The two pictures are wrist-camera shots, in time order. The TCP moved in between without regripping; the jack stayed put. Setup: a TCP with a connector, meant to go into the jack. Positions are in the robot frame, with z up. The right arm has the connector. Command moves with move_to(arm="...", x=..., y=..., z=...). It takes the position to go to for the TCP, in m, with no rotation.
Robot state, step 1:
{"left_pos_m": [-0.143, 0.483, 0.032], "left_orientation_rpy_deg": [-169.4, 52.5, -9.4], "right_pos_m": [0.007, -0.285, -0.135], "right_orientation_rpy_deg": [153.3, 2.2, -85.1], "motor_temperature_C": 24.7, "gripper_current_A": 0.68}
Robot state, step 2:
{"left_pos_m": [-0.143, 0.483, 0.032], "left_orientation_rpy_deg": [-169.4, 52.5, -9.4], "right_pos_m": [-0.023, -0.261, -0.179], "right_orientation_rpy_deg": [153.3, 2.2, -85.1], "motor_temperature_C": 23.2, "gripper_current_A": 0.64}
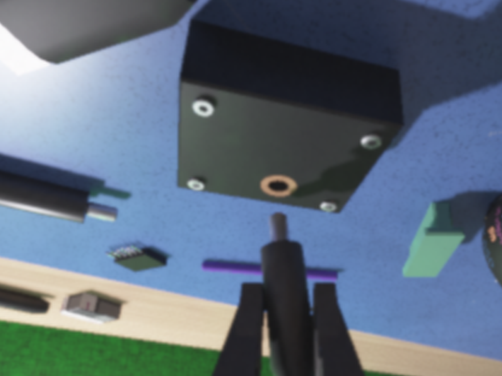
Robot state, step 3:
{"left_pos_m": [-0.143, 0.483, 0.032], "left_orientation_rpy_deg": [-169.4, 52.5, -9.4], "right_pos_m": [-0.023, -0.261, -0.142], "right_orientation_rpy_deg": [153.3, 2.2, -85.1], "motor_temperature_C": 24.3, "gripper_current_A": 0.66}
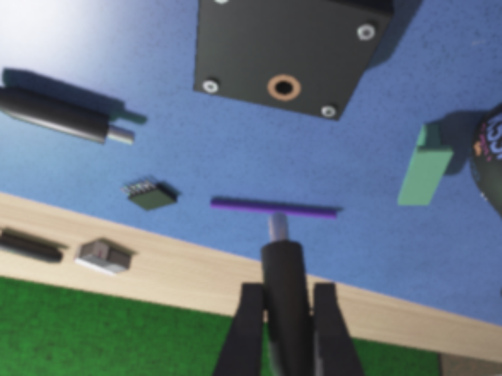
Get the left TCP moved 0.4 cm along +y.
move_to(arm="left", x=-0.143, y=0.487, z=0.032)
